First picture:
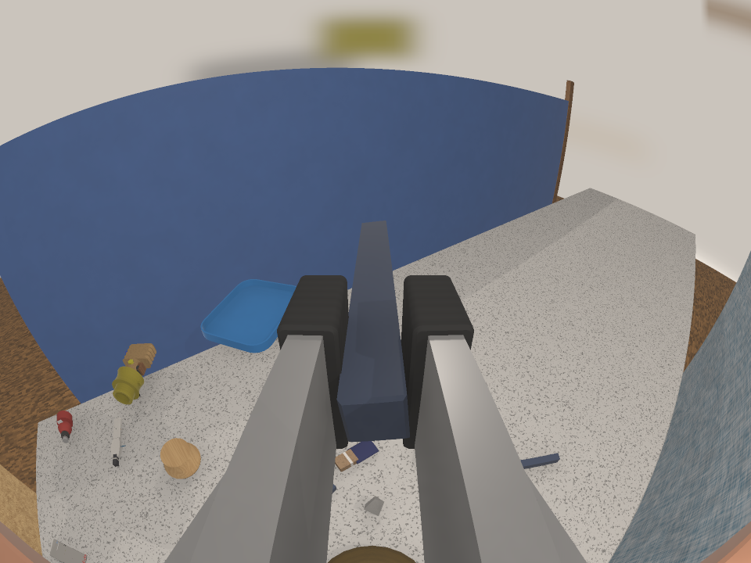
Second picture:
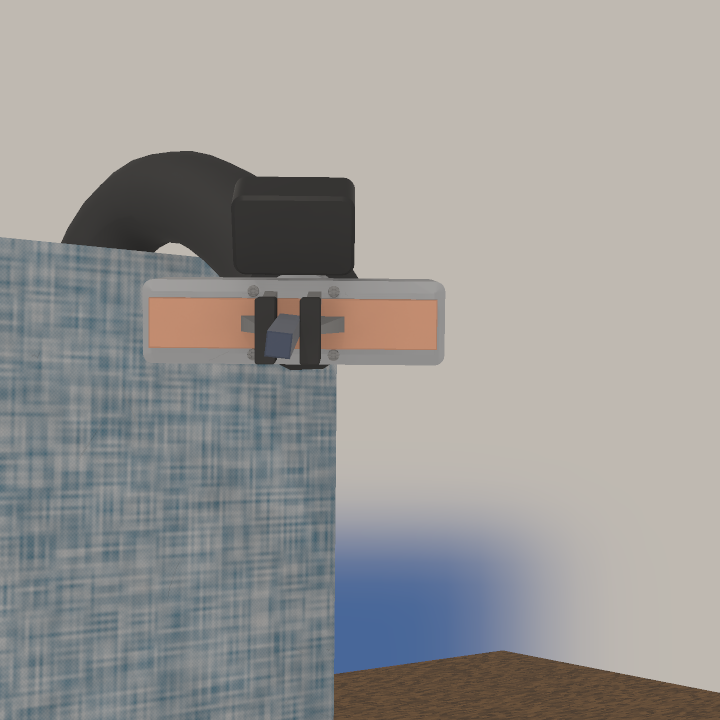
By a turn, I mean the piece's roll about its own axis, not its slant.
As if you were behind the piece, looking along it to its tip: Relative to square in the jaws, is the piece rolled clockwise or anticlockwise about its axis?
Anticlockwise
